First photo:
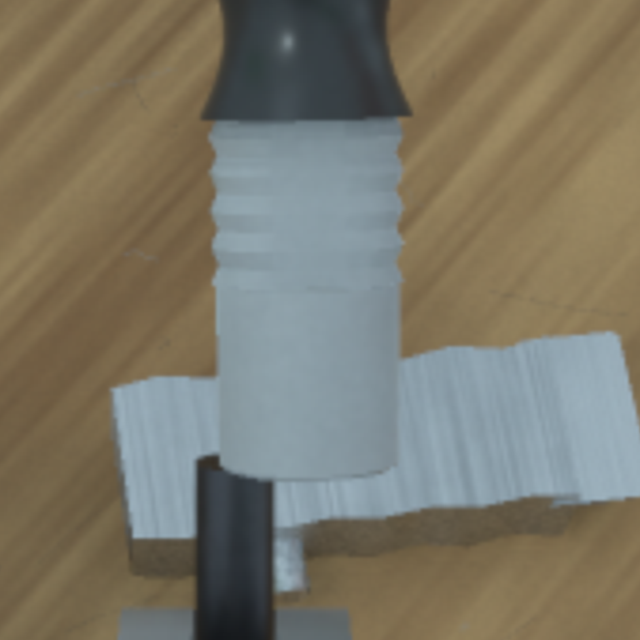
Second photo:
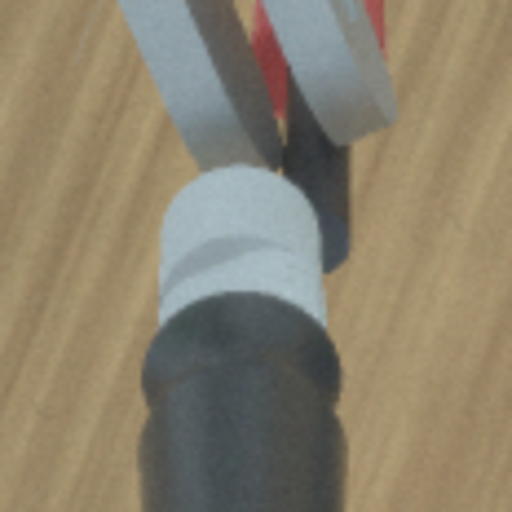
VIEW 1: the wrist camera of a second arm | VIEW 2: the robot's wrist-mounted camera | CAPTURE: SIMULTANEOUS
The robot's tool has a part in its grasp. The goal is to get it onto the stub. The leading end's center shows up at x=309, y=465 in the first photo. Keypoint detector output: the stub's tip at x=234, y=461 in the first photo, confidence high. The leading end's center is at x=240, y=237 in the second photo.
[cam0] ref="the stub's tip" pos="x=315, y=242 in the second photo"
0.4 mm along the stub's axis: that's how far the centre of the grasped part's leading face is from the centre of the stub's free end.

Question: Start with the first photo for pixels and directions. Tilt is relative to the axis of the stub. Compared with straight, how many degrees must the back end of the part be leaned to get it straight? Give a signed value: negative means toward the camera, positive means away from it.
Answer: -3°

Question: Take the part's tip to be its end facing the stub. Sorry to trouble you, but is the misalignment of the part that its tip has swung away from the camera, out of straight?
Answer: No

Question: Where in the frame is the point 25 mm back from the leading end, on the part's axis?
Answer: x=305, y=53

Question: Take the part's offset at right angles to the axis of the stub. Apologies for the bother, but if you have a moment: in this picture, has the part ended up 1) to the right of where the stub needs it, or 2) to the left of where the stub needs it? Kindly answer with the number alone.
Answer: 1

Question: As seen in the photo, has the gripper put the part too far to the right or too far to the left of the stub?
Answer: It has put it too far to the right.

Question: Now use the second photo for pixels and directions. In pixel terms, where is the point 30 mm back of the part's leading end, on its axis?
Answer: x=242, y=447

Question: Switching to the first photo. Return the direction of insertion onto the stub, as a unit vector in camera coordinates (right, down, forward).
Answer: [0.00, 0.95, 0.31]

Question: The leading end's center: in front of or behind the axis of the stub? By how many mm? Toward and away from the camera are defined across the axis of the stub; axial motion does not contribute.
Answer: In front, 3 mm

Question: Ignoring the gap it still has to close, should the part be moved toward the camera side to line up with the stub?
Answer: No

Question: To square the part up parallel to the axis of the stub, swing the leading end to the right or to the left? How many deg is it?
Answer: Left, 1°

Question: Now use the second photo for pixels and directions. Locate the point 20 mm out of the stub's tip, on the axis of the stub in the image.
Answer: x=313, y=366

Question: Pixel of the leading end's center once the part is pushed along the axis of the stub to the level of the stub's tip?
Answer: x=240, y=234

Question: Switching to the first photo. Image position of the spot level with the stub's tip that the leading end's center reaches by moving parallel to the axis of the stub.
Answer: x=309, y=471
